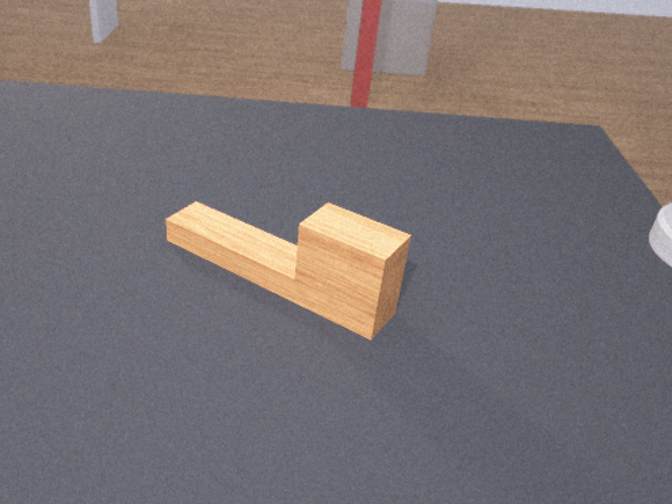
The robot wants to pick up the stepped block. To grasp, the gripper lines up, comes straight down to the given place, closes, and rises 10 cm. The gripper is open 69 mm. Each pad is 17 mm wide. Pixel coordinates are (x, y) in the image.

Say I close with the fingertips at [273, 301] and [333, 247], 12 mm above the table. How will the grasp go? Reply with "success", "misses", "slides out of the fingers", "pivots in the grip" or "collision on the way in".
success
